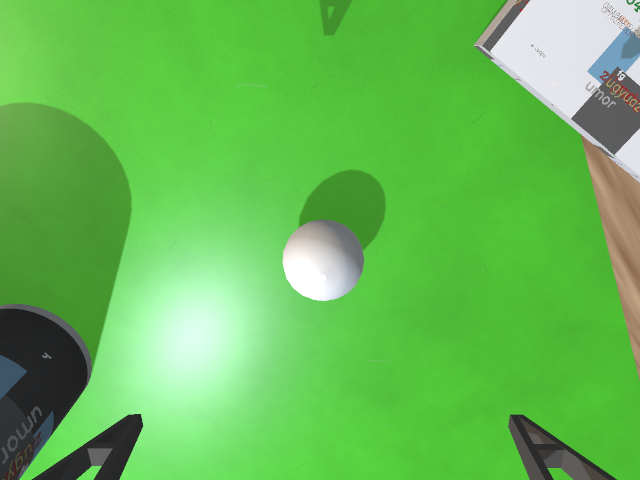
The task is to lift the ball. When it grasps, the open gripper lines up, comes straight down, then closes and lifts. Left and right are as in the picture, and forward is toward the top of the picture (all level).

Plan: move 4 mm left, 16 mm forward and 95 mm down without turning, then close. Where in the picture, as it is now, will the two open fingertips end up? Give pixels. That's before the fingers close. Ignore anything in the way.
[207, 237] and [431, 234]

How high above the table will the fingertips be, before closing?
20 mm

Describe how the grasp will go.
It slips out as the fingers close.

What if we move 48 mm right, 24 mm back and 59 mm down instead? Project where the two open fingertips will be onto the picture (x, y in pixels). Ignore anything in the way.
[325, 364] and [576, 364]

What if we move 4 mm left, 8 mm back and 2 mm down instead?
[134, 438] and [486, 439]
